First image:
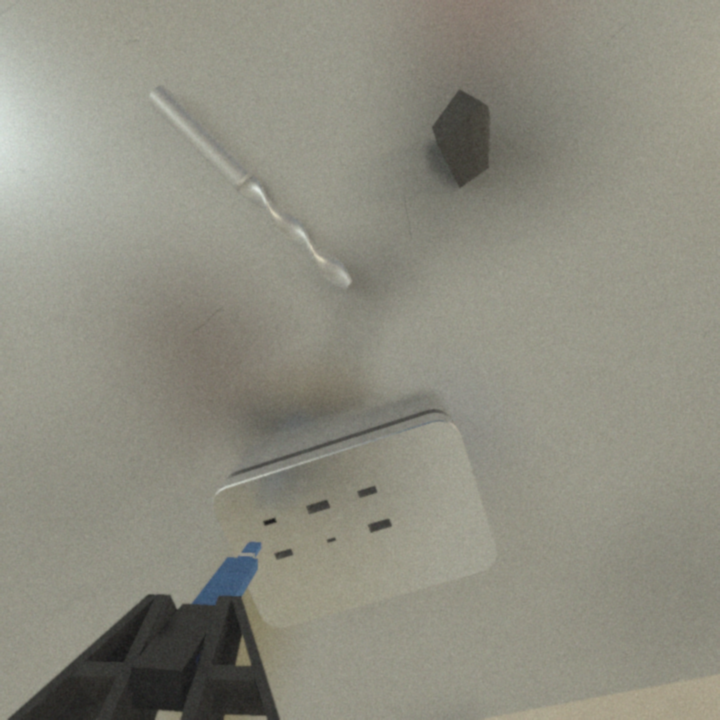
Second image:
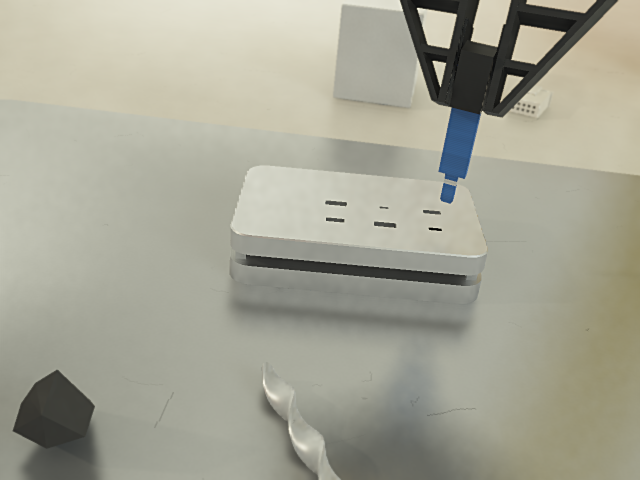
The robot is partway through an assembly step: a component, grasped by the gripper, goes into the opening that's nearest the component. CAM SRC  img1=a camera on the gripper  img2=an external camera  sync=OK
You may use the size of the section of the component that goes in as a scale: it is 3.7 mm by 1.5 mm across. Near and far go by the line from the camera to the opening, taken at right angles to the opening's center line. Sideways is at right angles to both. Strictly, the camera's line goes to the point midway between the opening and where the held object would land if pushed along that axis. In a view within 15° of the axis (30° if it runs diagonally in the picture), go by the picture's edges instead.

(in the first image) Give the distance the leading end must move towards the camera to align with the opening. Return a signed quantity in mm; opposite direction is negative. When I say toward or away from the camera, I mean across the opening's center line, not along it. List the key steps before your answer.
The first image: leading end at (255, 543), opening at (269, 521)
The second image: leading end at (446, 201), opening at (435, 229)
Let g be the gap along the axis, d the offset away from the first image's camera, and s the offset to the right in the first image
s ≈ -1.2 mm
In the first image it looks 6.2 mm out along the axis: 0.57 g + 0.82 d + 0.01 s = 6.2
In the second image it looks 8.4 mm out along the axis: 0.89 g + 0.39 d + 0.24 s = 8.4
Solving: g = 9.3 mm, d = 1.1 mm
Answer: 1.1

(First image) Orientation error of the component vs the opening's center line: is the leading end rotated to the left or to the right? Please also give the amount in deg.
6° right

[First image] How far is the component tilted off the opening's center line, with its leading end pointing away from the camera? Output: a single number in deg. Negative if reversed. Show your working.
Leading end at (255, 543)
30 mm back along its center line: (205, 617)
If it were straight, that would be at (213, 640)
The difference has a component of 16.7 px nearer to the camera
At about 4.36 px/mm, that's 16.7 / 4.36 = 3.8 mm
Its rear end leans asin(3.8 / 30) = 7° that way, so its leading end points further from the camera
Answer: 7

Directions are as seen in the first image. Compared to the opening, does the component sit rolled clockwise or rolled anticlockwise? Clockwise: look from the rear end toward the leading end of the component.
Clockwise

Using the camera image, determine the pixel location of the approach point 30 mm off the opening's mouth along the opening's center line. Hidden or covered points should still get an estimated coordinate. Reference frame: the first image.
(236, 601)

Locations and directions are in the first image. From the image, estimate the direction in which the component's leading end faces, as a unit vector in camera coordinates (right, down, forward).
[0.07, -0.03, 1.00]

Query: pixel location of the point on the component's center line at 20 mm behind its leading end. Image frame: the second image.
(459, 141)

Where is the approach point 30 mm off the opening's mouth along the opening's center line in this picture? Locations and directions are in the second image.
(453, 133)

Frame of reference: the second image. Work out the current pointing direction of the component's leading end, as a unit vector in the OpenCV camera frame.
[-0.07, 0.77, 0.64]

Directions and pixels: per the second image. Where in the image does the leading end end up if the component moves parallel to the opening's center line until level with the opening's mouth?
(440, 229)

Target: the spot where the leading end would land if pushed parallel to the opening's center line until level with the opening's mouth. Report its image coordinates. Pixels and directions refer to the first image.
(264, 523)
